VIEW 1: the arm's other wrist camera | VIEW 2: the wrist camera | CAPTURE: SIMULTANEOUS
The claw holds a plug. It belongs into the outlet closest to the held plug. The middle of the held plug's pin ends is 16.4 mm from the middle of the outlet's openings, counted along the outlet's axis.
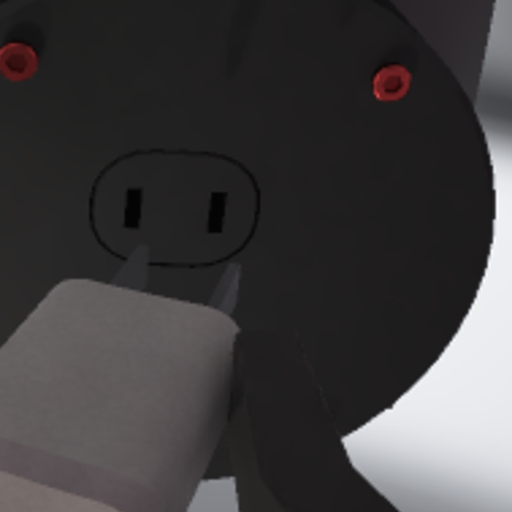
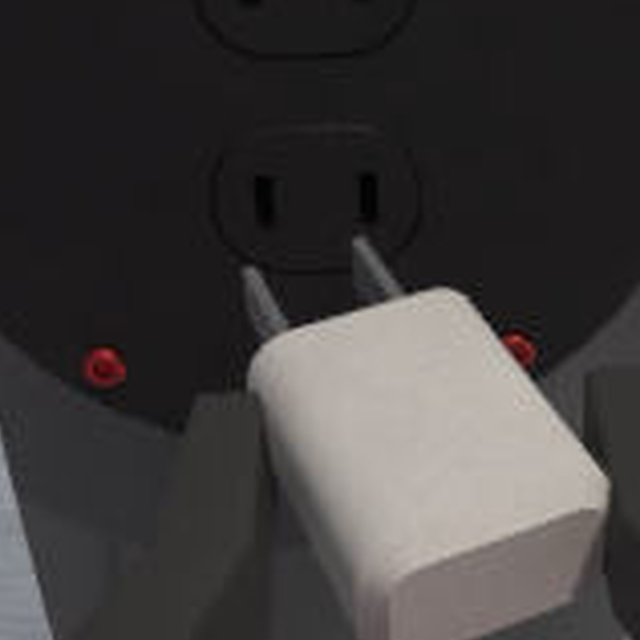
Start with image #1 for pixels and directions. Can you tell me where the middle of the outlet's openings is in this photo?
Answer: (175, 210)

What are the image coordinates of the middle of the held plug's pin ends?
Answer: (188, 273)

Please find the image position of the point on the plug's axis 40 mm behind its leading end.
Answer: (70, 460)

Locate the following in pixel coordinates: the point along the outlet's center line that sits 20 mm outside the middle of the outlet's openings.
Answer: (181, 288)

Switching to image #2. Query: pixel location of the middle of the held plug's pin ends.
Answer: (304, 274)

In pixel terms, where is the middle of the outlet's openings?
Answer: (316, 201)

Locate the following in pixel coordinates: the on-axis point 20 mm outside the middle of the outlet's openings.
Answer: (313, 291)

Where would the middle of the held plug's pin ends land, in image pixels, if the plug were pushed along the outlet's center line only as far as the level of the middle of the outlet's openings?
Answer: (307, 201)

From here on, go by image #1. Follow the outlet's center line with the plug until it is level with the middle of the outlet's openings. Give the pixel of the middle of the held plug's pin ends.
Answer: (182, 211)

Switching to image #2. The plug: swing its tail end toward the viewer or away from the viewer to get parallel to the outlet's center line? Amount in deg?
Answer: Toward, 1 degree

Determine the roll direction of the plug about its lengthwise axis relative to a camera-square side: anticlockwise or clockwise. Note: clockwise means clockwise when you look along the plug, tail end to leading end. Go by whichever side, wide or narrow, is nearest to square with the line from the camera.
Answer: Clockwise

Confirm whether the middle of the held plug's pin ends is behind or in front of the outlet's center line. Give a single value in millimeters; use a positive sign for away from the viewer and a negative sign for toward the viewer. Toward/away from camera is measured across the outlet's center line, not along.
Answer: 0.1

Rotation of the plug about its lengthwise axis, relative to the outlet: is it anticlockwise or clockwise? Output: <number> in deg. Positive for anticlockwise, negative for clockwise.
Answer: 2

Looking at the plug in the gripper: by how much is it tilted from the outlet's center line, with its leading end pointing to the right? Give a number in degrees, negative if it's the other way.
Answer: -20

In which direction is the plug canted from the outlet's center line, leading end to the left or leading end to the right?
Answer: Left
